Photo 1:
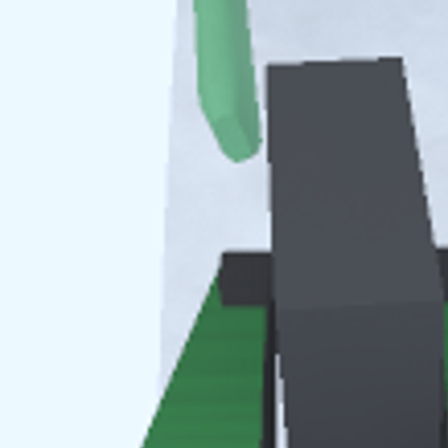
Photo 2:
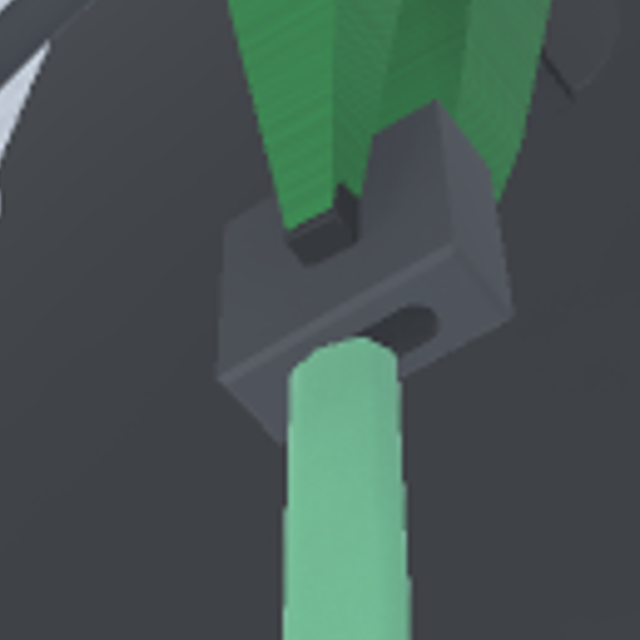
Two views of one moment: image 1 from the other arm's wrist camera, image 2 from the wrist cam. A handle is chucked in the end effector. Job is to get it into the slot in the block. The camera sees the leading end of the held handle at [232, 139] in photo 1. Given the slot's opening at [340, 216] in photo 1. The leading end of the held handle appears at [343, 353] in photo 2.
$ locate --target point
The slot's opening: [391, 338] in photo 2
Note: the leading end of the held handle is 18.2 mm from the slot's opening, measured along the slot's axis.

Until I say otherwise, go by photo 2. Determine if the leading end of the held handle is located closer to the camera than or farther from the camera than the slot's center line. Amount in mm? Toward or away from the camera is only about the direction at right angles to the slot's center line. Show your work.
Photo 2: leading end at [343, 353], slot at [391, 338]
Photo 1: leading end at [232, 139], slot at [340, 216]
Let g be the gap along the axis, d the offset away from photo 2's camera, and s the offset to the right in photo 2
s ≈ -6.3 mm
In photo 2 it looks 1.5 mm out along the axis: 0.59 g + 0.81 d + 0.02 s = 1.5
In photo 1 it looks -13.1 mm across the axis (right is positive): 0.88 d + 0.48 s = -13.1
Solving: g = 18.5 mm, d = -11.5 mm
So: Closer, 11.5 mm
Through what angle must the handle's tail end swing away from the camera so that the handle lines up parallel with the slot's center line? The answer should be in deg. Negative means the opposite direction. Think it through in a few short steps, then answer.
Leading end at [343, 353]
30 mm back along its center line: [344, 506]
If it were straight, that would be at [349, 515]
The difference has a component of 9.0 px closer to the camera
At about 6.69 px/mm, that's 9.0 / 6.69 = 1.3 mm
Its tail end leans asin(1.3 / 30) = 2° that way, so its leading end points farther from the camera
So: 2
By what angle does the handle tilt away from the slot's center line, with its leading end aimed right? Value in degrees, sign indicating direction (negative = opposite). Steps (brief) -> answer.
Leading end at [343, 353]
30 mm back along its center line: [344, 506]
If it were straight, that would be at [349, 515]
The difference has a component of 4.1 px left
At about 9.04 px/mm, that's 4.1 / 9.04 = 0.5 mm
Its tail end leans asin(0.5 / 30) = 1° that way, so its leading end points right
So: 1
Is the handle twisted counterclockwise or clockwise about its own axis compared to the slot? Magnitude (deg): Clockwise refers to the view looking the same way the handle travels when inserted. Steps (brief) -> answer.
Across its leading end, its midline runs from [312, 362] to [374, 345]
Matched to the slot, that would run from [317, 368] to [370, 338]
So it's rolled about 17° clockwise
So: Clockwise, 17 deg
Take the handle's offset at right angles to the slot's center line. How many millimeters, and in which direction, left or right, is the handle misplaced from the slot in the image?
6.3 mm, left
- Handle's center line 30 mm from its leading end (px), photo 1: [222, 22]
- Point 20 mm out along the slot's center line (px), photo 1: [330, 121]
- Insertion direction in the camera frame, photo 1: [0.12, 0.70, -0.70]
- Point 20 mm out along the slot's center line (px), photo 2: [397, 430]
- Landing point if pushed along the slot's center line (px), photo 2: [340, 272]
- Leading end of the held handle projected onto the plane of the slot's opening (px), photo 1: [233, 227]
